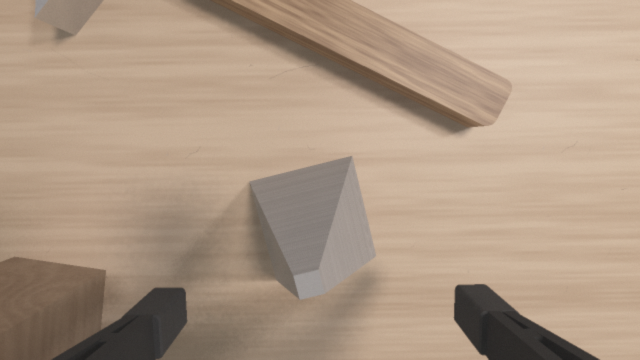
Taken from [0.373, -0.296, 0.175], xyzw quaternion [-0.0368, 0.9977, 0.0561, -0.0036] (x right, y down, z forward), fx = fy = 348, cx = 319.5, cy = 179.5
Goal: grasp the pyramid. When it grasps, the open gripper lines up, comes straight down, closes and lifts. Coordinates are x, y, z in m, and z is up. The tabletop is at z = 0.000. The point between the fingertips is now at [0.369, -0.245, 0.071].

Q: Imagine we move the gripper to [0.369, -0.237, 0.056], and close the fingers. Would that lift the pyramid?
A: No.
